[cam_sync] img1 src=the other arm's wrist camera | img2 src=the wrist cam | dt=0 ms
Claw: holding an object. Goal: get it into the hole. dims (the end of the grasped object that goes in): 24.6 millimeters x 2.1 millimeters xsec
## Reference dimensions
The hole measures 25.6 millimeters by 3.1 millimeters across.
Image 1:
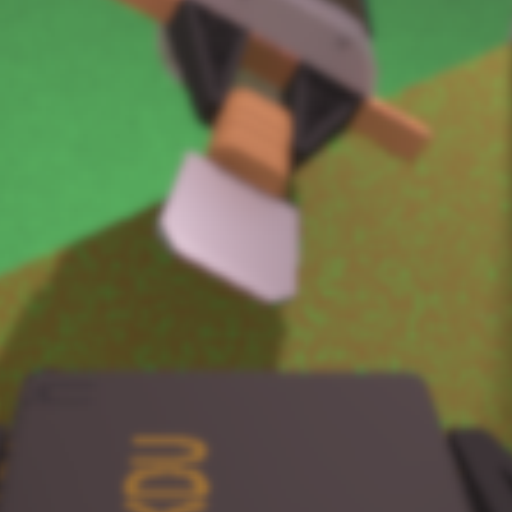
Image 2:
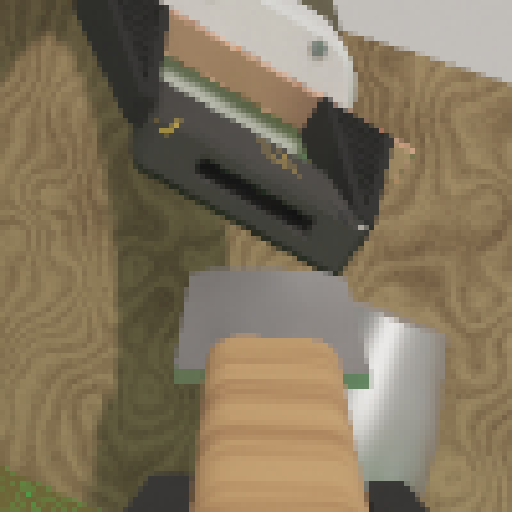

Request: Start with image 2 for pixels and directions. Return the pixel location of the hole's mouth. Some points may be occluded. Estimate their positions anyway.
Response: (255, 197)
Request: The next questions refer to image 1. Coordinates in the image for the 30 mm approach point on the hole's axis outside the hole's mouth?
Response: (215, 321)
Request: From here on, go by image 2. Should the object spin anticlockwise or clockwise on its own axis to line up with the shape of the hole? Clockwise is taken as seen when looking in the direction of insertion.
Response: Clockwise
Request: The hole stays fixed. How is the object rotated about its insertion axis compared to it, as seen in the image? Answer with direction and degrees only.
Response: counterclockwise 28 degrees
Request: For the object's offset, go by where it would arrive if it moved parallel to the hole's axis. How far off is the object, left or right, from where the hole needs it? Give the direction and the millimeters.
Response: 3 mm left
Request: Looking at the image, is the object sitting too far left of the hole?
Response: Yes
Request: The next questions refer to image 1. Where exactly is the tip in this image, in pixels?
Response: (222, 277)
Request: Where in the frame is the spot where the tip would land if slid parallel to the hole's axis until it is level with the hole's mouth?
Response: (232, 432)
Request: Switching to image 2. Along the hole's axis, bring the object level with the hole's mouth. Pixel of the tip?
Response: (240, 206)
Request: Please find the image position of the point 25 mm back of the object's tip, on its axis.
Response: (269, 309)
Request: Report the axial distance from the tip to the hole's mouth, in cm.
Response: 5.6
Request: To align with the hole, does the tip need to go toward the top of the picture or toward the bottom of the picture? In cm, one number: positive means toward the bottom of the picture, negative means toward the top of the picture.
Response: -0.2
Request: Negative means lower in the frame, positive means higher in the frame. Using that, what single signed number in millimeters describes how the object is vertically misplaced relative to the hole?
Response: -2 mm
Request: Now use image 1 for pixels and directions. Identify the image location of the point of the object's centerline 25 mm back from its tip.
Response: (231, 234)
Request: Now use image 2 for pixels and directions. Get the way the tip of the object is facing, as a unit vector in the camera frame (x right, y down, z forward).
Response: [0.00, -0.31, 0.95]
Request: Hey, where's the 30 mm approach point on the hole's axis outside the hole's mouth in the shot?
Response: (269, 229)
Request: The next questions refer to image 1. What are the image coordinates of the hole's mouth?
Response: (219, 410)
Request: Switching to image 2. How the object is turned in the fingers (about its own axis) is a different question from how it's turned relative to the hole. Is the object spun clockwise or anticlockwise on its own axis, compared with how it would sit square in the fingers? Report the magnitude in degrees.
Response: 0°
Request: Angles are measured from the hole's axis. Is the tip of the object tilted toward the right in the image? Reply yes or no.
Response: yes
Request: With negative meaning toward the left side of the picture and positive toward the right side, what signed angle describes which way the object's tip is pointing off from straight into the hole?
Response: +5°
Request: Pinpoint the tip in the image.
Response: (268, 272)
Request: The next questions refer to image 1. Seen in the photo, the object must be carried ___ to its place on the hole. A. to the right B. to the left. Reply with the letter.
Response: B
